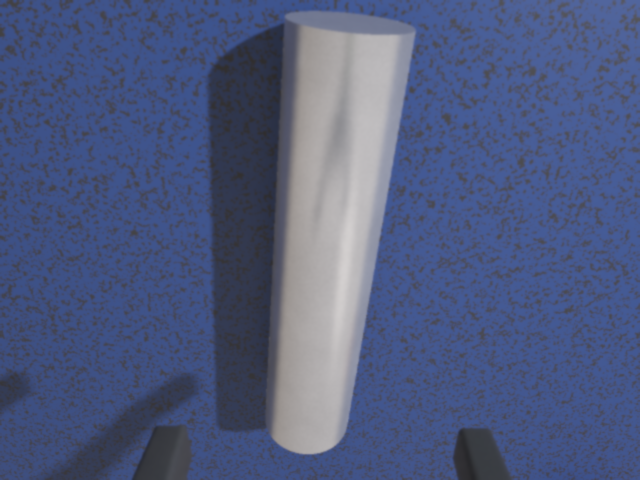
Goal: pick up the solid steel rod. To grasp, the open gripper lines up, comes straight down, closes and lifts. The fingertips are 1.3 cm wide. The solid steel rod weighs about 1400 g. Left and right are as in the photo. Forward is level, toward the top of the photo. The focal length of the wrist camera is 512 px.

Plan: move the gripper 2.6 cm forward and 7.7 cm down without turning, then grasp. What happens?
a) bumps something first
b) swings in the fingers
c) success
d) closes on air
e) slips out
b
